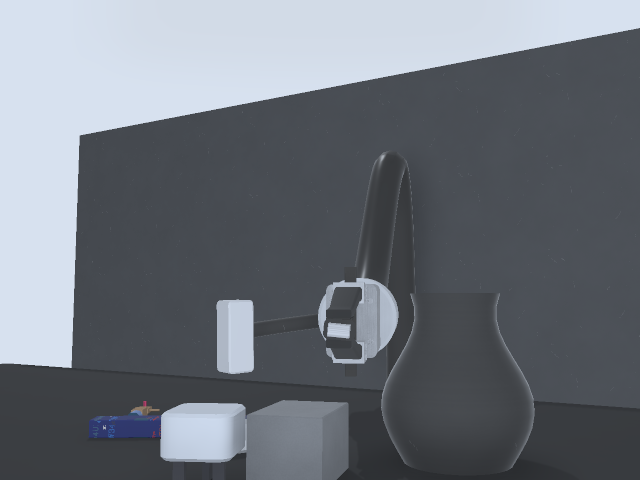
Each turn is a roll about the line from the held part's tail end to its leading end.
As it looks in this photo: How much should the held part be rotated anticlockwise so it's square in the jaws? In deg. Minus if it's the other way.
+6
